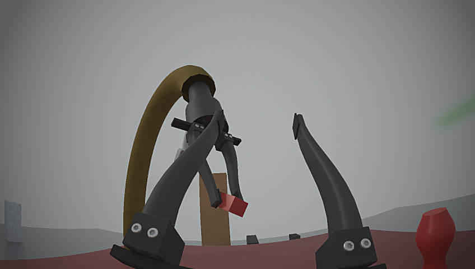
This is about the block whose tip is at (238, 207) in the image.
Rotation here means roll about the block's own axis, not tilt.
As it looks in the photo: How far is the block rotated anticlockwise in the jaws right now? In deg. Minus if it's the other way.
-18

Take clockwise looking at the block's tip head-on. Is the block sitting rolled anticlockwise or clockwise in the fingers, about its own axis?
Clockwise

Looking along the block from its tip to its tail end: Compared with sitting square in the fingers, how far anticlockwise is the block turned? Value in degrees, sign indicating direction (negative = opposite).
-18
